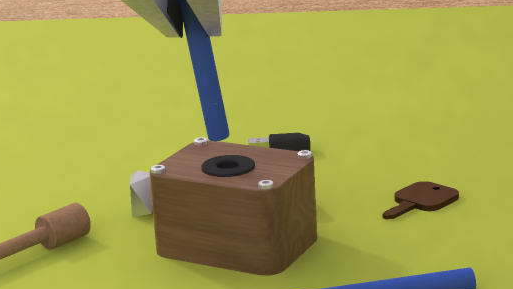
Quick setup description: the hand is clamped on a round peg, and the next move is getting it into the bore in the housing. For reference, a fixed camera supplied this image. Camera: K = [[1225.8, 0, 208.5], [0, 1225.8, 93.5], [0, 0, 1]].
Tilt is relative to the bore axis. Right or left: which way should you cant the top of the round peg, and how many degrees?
Right, 7.0 degrees
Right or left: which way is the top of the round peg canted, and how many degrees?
Left, 7.0 degrees
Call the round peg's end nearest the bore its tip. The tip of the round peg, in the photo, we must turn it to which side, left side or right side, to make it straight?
left
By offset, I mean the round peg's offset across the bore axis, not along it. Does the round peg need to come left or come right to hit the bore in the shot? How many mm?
Right, 3.3 mm
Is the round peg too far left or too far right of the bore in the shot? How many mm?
Left, 3.3 mm
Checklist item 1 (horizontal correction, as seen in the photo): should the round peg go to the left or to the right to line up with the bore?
Right
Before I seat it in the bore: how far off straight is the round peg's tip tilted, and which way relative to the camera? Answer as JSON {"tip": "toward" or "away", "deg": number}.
{"tip": "away", "deg": 8.7}
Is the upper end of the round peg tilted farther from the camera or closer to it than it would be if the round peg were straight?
closer
